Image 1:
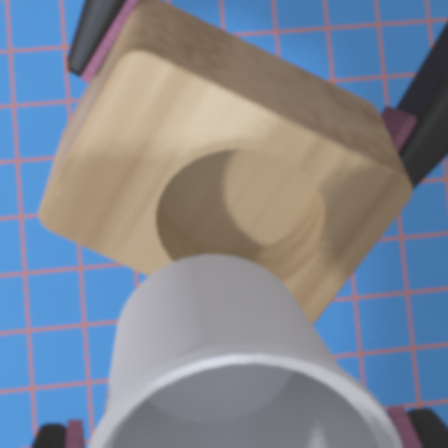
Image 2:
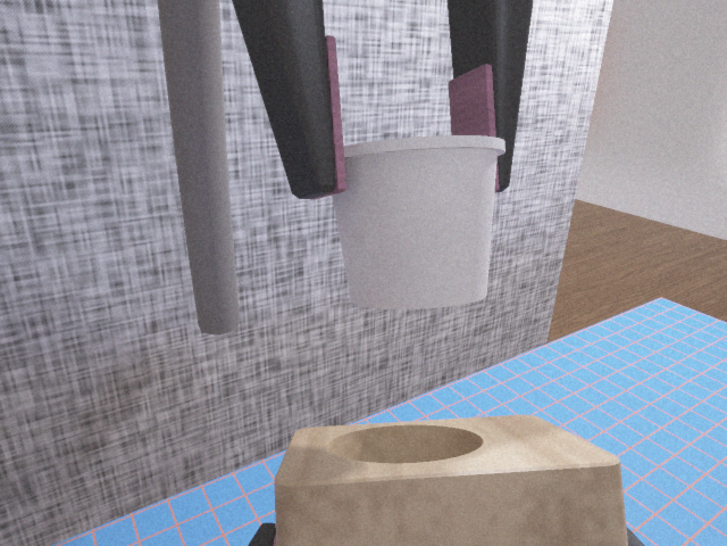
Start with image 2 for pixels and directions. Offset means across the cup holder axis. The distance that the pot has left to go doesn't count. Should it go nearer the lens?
Yes

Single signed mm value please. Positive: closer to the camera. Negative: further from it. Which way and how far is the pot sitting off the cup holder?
-4

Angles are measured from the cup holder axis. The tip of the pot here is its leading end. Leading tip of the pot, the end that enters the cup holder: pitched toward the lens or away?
Away

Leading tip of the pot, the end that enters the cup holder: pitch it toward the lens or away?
Toward the lens

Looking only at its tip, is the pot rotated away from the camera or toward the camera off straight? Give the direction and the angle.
Away from the camera, 11°

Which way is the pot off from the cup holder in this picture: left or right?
right
